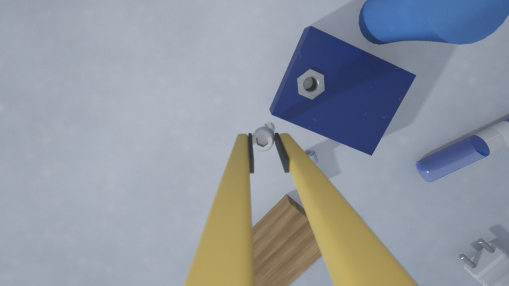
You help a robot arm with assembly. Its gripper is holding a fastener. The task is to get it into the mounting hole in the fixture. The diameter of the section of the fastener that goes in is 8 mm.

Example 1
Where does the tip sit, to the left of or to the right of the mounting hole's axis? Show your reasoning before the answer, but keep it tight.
Tip at x=269, y=128, mounting hole at x=311, y=84
Gap along the axis ≈ 5.7 mm
Pushed straight in, it lands at x=268, y=125
Its miss has a component of 41.1 px left
Scale that way ≈ 1.57 px/mm
Offset = 41.1 / 1.57 = 26.2 mm
Answer: Left

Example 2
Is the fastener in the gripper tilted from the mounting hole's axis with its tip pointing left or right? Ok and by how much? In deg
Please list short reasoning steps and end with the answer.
Tip at x=269, y=128
20 mm back along its center line: x=264, y=136
If it were straight, that would be at x=272, y=136
The difference has a component of 7.5 px left
At about 1.77 px/mm, that's 7.5 / 1.77 = 4.2 mm
Its rear end leans asin(4.2 / 20) = 12° that way, so its tip points right
Answer: Right, 12°

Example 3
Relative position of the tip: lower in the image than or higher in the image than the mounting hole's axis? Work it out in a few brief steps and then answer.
Tip at x=269, y=128, mounting hole at x=311, y=84
Gap along the axis ≈ 5.7 mm
Pushed straight in, it lands at x=268, y=125
Its miss has a component of 41.0 px toward the bottom of the picture
Scale that way ≈ 1.56 px/mm
Offset = 41.0 / 1.56 = 26.3 mm
Answer: Lower

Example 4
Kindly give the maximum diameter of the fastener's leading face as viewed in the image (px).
12 px

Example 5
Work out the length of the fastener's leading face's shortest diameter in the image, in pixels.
12 px

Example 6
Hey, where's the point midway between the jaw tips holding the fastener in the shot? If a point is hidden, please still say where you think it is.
x=263, y=138

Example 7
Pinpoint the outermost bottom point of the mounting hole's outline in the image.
x=310, y=91

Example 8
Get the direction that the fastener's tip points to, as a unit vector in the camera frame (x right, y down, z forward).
[0.17, -0.28, 0.94]

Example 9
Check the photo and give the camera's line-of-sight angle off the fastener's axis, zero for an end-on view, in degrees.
16°
